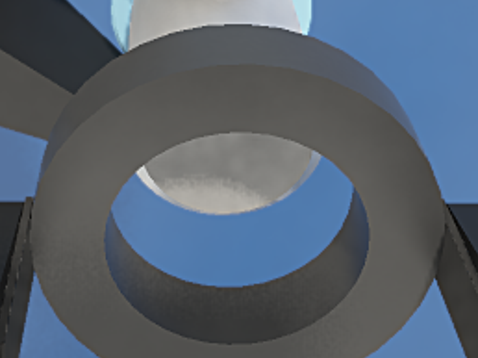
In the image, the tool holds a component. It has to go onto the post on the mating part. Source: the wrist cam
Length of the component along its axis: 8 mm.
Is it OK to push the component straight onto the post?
Yes. It's lined up and straight, so slide it straight on.
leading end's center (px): (230, 191)
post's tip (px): (226, 142)
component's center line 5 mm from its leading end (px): (234, 223)
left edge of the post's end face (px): (139, 150)
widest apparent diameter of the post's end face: 175 px
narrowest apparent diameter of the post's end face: 146 px
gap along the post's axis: 8.7 mm
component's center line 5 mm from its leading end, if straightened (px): (234, 223)
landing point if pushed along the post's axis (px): (224, 142)
